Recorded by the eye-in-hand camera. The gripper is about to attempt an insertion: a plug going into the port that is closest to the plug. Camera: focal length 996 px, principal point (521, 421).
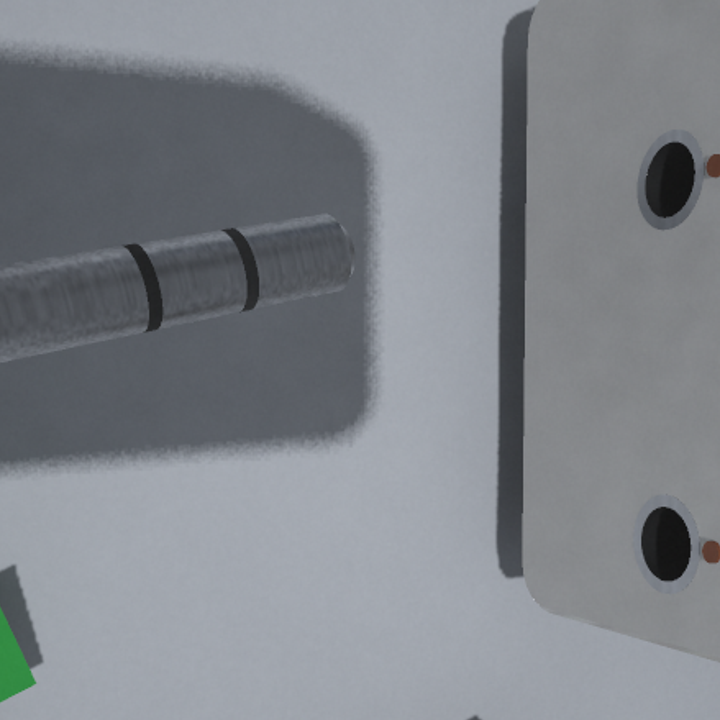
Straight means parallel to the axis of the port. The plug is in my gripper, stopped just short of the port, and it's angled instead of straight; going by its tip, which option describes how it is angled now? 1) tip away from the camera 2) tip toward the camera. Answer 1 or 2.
1
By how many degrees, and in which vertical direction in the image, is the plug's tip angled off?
14° up
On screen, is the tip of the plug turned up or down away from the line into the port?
up
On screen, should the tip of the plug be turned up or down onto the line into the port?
down
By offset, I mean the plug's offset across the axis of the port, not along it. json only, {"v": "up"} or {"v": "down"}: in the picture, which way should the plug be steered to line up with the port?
{"v": "up"}
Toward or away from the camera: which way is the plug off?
Away from the camera
